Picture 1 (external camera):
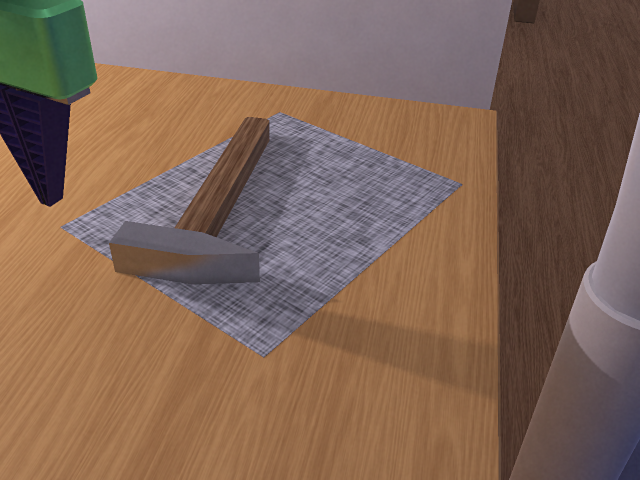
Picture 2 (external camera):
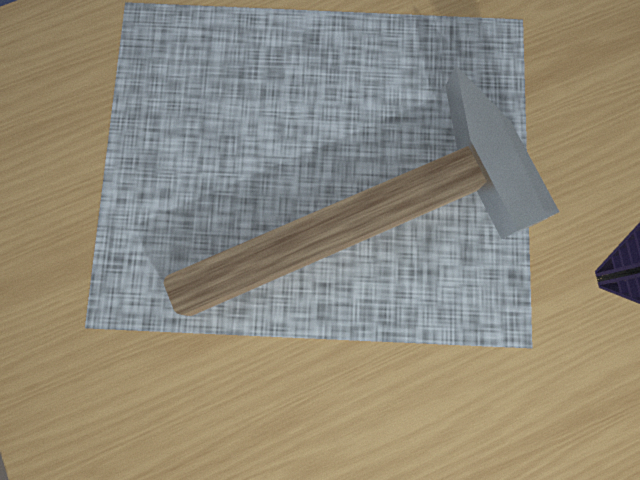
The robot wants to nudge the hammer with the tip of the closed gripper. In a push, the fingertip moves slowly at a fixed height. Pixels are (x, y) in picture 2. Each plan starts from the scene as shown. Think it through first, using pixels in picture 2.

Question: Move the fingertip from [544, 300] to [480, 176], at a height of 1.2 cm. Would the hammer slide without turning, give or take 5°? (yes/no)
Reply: Center of mass: [478, 171]
Looking along the push, its line passes 0.1 cm right of the center of mass.
That leaves almost no lever to turn it.
Answer: yes

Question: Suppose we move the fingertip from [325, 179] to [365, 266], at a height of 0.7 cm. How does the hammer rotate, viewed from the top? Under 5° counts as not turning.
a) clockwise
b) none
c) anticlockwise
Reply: Center of mass: [478, 171]
Looking along the push, its line passes 9.7 cm right of the center of mass.
Pushing on the right turns it counterclockwise.
Answer: c

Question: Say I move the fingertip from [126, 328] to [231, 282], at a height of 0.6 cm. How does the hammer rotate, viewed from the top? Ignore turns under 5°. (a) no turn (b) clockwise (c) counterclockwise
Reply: Center of mass: [478, 171]
Looking along the push, its line passes 0.1 cm right of the center of mass.
That leaves almost no lever to turn it.
Answer: a
